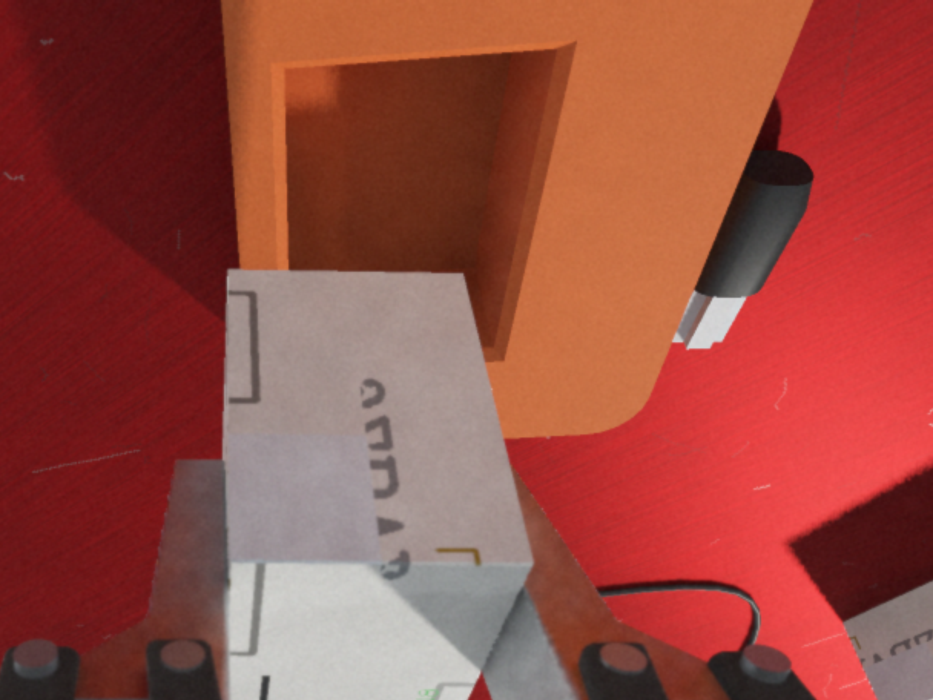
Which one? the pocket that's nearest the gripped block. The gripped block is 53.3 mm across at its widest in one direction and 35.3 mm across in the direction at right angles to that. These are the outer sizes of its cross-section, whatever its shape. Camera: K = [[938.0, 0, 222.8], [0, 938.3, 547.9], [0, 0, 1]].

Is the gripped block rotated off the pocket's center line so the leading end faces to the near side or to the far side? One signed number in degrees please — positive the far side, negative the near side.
1
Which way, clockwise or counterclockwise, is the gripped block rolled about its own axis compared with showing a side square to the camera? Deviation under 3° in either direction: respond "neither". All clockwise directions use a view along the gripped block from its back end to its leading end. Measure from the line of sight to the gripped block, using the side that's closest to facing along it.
Clockwise
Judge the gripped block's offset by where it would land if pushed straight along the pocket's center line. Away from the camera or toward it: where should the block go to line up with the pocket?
Toward it
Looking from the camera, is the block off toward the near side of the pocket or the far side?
Far side
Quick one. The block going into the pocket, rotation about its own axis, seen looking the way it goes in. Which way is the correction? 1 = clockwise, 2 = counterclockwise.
2
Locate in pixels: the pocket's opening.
(404, 234)
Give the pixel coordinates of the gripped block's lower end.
(326, 399)
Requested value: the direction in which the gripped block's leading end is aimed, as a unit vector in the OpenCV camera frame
[0.00, -0.80, 0.60]
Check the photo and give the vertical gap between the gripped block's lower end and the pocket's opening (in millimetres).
23.0 mm
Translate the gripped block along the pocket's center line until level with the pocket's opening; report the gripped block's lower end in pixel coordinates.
(318, 310)
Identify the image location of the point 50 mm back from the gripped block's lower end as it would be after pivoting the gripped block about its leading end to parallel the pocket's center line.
(349, 652)
